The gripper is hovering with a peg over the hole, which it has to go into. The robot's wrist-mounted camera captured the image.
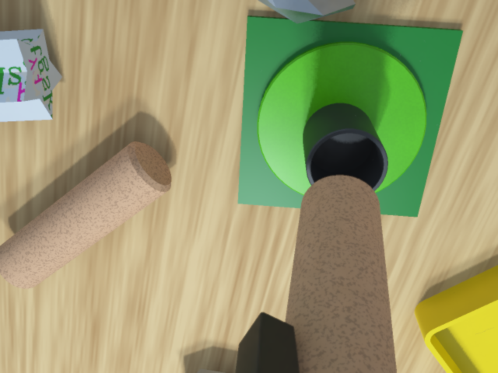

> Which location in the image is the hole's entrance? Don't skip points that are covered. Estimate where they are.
[346, 167]

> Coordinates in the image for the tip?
[339, 205]

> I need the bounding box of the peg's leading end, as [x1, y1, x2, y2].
[307, 177, 372, 230]

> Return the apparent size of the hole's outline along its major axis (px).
74

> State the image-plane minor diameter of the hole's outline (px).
65

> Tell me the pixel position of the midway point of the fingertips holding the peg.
[332, 367]

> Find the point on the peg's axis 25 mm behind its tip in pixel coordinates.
[339, 254]

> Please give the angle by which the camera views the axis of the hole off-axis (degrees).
26

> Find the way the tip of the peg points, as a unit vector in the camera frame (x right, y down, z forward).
[0.17, -0.52, 0.83]

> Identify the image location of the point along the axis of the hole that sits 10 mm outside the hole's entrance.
[350, 180]

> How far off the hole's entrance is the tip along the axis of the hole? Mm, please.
16 mm

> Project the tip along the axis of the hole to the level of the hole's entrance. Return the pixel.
[334, 182]

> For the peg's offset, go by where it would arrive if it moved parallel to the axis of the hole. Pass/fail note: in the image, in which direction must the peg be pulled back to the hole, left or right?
Right

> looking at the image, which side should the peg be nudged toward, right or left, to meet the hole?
right

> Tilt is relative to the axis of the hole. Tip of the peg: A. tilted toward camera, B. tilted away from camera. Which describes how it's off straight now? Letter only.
A

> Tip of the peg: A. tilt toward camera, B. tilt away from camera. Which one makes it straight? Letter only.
B

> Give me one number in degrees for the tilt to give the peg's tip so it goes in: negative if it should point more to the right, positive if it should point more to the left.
+8°

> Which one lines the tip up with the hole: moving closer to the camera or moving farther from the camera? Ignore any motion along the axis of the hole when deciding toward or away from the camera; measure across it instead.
closer

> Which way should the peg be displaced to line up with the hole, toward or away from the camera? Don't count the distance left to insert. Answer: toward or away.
toward

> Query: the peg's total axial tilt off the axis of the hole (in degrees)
8
